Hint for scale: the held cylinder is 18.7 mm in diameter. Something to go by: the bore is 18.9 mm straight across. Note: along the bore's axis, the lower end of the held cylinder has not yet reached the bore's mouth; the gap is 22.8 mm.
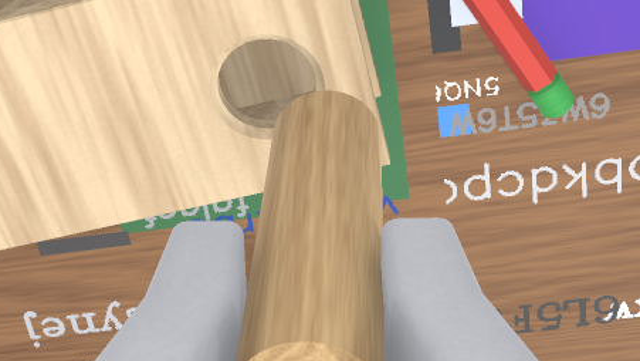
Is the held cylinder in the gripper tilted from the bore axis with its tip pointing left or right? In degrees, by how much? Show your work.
Tip at [327, 139]
50 mm back along its center line: [313, 317]
If it were straight, that would be at [333, 317]
The difference has a component of 20.0 px left
At about 7.49 px/mm, that's 20.0 / 7.49 = 2.7 mm
Its tail end leans asin(2.7 / 50) = 3° that way, so its tip points right
Answer: Right, 3°

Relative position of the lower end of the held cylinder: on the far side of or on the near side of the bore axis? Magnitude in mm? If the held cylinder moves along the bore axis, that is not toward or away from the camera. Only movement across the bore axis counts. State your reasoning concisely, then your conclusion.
Tip at [327, 139], bore at [266, 88]
Gap along the axis ≈ 22.8 mm
Pushed straight in, it lands at [324, 81]
Its miss has a component of 7.3 px to the near side
Scale that way ≈ 4.76 px/mm
Offset = 7.3 / 4.76 = 1.5 mm
Answer: Near side, 1.5 mm
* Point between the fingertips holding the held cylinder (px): [313, 275]
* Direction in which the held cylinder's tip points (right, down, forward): [0.06, -0.51, 0.86]
